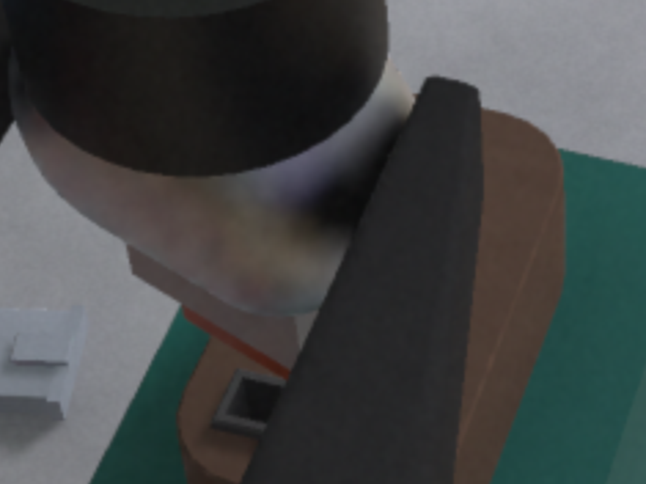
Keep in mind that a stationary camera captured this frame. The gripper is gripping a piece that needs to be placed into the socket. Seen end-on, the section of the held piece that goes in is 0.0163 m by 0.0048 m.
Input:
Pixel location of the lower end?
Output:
(255, 339)

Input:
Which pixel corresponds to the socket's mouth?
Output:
(304, 411)

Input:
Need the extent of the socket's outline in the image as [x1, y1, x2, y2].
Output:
[224, 377, 382, 447]

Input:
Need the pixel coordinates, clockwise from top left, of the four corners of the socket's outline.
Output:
(242, 377), (382, 409), (366, 447), (224, 414)

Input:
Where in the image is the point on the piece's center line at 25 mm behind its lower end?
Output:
(231, 195)

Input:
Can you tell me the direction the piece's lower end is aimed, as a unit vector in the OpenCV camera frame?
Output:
[-0.08, 0.66, 0.75]

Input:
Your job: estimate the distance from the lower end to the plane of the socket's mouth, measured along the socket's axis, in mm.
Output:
10.9

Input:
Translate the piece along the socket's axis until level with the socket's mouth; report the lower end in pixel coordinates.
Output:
(265, 397)

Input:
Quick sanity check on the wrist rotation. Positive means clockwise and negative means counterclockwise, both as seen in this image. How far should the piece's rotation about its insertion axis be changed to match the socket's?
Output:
-20°

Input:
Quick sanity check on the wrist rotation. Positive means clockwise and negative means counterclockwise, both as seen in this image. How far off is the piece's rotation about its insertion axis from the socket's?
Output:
20°

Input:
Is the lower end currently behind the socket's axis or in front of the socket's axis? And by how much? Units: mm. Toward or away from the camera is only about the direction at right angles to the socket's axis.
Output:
3.0 mm behind

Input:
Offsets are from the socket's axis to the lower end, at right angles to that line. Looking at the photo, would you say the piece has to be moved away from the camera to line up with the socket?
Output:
No

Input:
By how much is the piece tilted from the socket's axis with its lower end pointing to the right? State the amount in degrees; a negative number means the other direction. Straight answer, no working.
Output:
0

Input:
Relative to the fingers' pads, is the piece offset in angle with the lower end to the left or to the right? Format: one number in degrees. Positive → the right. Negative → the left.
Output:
0

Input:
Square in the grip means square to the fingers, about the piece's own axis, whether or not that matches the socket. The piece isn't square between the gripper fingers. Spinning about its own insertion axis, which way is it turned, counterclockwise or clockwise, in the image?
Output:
clockwise
